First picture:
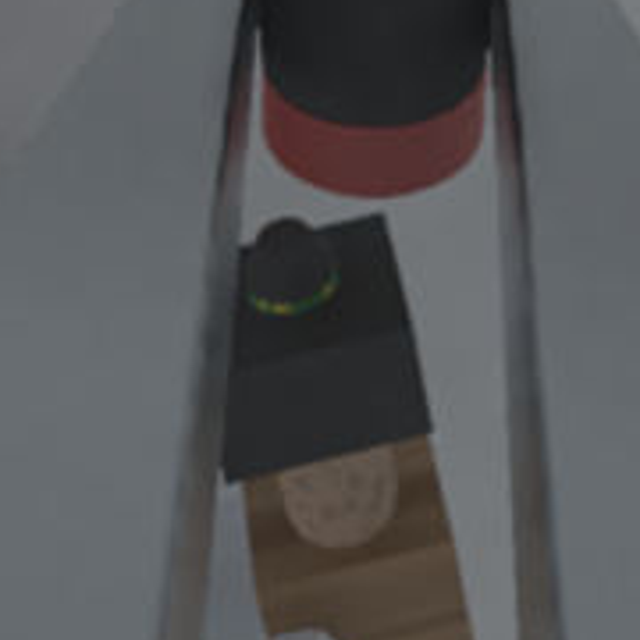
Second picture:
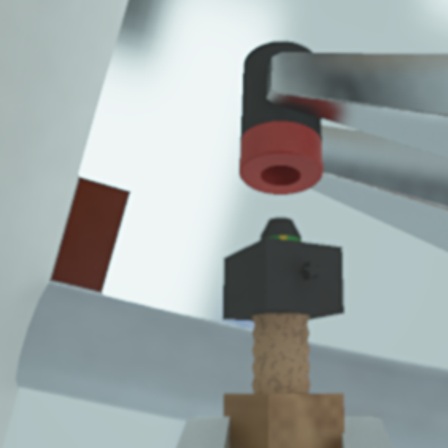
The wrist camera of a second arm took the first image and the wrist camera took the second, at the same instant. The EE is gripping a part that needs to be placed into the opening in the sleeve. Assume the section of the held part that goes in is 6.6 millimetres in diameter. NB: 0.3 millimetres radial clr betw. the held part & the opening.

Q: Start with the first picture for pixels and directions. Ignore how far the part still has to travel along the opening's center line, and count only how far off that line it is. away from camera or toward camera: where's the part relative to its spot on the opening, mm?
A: away from camera, 2.3 mm
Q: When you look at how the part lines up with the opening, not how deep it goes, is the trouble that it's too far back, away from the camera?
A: Yes
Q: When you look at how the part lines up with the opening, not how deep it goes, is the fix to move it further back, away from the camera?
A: No
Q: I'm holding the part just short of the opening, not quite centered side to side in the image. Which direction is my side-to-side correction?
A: Rightward.
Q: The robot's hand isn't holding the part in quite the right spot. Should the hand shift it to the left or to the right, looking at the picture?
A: It should shift it to the right.
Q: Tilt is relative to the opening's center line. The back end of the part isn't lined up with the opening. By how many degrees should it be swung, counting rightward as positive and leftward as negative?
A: -10°
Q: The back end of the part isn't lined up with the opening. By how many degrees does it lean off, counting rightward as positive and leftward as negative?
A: +10°
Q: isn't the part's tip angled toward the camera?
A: no
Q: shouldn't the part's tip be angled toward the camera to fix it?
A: yes
